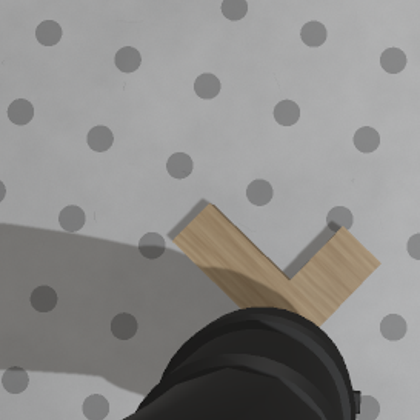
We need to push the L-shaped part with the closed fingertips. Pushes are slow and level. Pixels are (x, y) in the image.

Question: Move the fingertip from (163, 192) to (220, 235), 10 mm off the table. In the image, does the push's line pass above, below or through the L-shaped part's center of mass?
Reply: Through it

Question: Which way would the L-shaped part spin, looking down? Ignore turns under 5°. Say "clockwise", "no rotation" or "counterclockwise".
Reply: no rotation
